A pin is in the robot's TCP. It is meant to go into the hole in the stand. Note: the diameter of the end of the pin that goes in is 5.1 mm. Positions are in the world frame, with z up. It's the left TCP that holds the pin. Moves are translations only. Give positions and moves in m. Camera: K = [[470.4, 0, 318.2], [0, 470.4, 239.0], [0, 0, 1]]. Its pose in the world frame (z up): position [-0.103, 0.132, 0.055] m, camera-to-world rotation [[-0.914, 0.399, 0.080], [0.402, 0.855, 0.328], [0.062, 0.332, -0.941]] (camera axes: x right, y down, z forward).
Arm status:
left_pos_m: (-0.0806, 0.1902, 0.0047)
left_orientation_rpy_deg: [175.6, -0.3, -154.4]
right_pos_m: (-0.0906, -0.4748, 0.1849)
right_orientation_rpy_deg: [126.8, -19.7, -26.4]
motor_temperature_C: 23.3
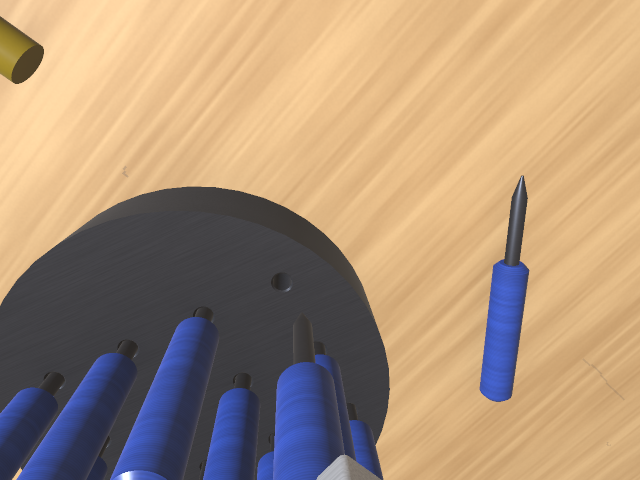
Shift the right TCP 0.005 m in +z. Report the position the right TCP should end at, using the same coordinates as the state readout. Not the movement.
(-0.0906, -0.4748, 0.1899)
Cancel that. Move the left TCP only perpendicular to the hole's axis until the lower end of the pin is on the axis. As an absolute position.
(-0.0775, 0.1836, 0.0047)
